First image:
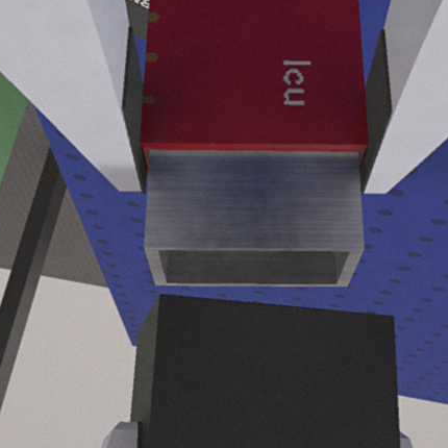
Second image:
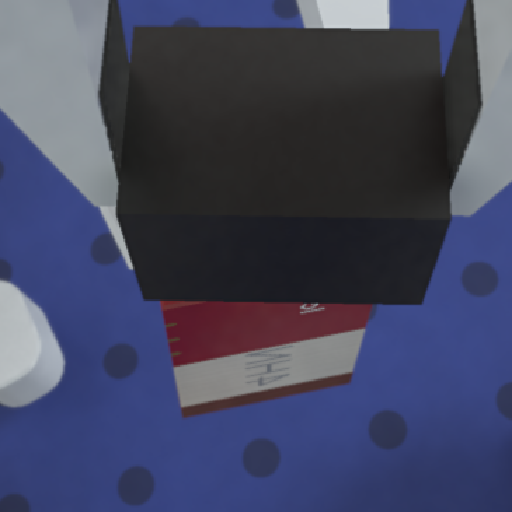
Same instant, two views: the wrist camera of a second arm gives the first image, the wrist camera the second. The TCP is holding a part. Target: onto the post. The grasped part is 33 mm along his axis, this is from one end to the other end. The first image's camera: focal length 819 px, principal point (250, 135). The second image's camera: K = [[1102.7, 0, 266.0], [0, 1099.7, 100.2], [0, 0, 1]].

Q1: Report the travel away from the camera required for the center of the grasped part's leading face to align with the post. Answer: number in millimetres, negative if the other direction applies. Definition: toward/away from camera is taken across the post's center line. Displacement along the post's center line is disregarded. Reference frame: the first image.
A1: -10.8
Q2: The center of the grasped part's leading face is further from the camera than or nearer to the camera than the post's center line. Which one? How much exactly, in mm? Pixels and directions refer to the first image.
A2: 10.8 mm further
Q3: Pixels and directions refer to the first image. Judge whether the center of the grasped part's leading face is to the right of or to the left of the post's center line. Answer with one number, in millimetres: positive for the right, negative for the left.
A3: +1.2
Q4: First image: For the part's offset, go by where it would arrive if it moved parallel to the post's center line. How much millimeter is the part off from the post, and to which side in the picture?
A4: 1.2 mm to the right
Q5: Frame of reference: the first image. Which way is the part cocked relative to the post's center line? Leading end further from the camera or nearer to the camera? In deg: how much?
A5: 0°
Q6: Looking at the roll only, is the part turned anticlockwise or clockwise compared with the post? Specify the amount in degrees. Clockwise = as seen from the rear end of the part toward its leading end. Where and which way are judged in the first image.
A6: 13° clockwise
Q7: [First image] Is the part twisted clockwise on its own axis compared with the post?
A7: yes
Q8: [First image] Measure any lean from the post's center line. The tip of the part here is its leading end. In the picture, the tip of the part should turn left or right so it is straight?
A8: left
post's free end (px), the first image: (252, 268)
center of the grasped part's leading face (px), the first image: (259, 322)
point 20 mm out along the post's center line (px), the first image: (252, 385)
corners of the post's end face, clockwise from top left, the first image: (143, 247), (364, 248), (347, 286), (155, 285)
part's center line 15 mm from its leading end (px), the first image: (257, 407)
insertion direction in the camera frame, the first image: [0.00, -0.90, 0.44]
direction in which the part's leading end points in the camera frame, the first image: [0.03, -0.90, 0.44]
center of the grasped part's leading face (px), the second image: (283, 217)
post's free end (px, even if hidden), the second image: (259, 177)
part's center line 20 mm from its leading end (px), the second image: (284, 160)
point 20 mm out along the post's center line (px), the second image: (261, 119)
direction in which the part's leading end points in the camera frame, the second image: [0.01, 0.49, 0.87]
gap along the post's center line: 7.0 mm
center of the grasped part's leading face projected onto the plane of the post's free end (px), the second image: (282, 235)
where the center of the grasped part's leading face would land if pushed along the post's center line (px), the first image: (259, 285)
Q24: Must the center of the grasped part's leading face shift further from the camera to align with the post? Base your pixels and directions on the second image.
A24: yes
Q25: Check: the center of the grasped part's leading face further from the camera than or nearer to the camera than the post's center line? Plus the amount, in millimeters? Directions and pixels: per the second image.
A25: 10.1 mm nearer
